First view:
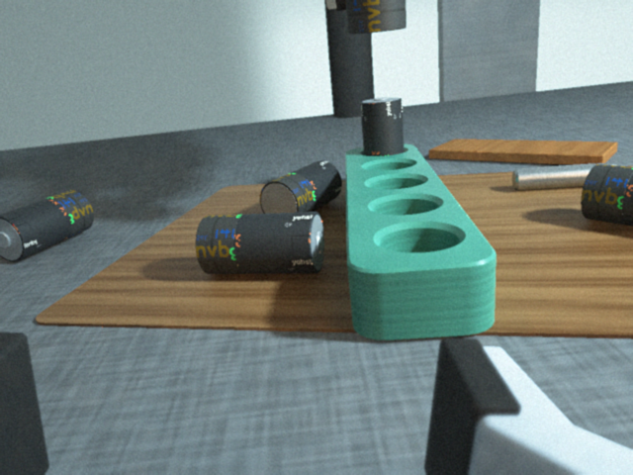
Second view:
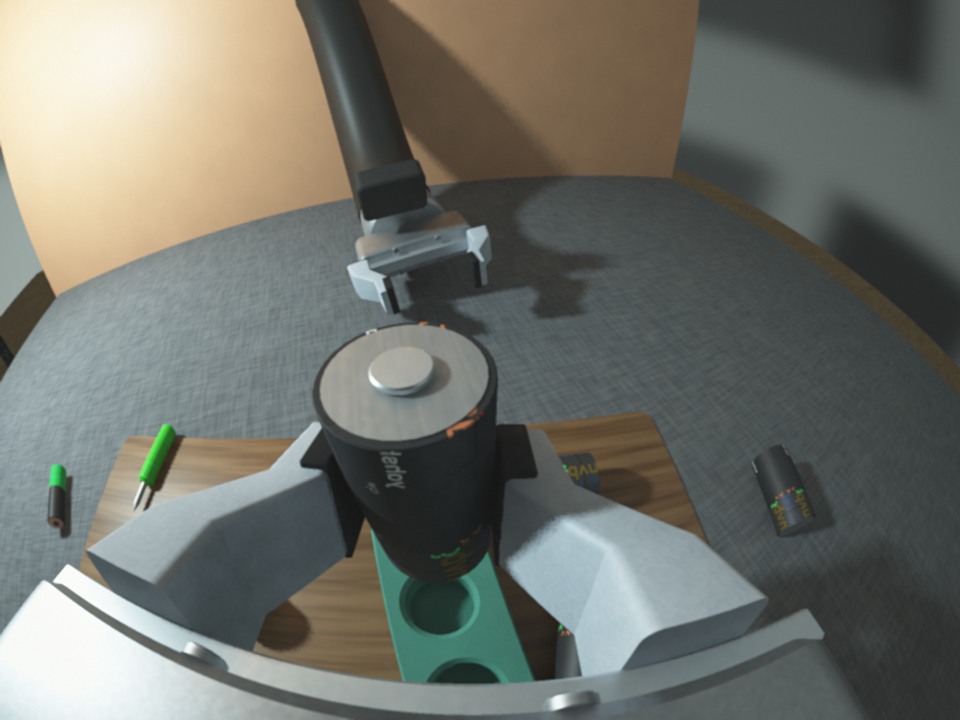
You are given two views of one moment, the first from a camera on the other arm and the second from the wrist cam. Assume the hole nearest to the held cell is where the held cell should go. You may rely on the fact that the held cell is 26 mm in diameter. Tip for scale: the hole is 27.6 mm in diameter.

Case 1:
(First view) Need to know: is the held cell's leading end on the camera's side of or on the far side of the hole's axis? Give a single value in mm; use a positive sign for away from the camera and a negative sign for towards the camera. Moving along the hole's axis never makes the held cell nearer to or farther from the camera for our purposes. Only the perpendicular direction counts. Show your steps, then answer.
Tip at (377, 31), hole at (396, 180)
Gap along the axis ≈ 69.4 mm
Pushed straight in, it lands at (385, 183)
Its miss has a component of 1.5 px towards the camera
Scale that way ≈ 0.5 px/mm
Offset = 1.5 / 0.5 = 3.0 mm
Answer: -3.0

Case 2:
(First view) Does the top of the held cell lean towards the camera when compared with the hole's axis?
yes

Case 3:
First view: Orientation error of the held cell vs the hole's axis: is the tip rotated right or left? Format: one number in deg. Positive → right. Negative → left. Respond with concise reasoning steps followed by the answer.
Tip at (377, 31)
10 mm back along its center line: (376, 6)
If it were straight, that would be at (375, 6)
The difference has a component of 0.2 px right
At about 2.31 px/mm, that's 0.2 / 2.31 = 0.1 mm
Its top leans asin(0.1 / 10) = 1° that way, so its tip points left
Answer: -1

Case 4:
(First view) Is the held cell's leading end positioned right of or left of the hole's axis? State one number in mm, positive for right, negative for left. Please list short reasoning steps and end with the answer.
Tip at (377, 31), hole at (396, 180)
Gap along the axis ≈ 69.4 mm
Pushed straight in, it lands at (385, 183)
Its miss has a component of 10.4 px left
Scale that way ≈ 2.04 px/mm
Offset = 10.4 / 2.04 = 5.1 mm
Answer: -5.1
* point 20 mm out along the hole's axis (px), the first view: (394, 140)
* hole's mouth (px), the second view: (439, 601)
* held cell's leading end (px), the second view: (436, 532)
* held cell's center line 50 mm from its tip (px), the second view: (402, 373)
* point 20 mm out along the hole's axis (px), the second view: (434, 591)
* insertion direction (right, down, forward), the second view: [-0.03, 0.74, 0.67]
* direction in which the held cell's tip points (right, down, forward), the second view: [0.00, 0.78, 0.62]
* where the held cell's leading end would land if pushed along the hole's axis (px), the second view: (450, 592)

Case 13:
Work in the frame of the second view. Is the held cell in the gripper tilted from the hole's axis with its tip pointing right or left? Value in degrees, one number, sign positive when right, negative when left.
1

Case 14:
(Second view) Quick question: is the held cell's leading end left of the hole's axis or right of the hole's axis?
right
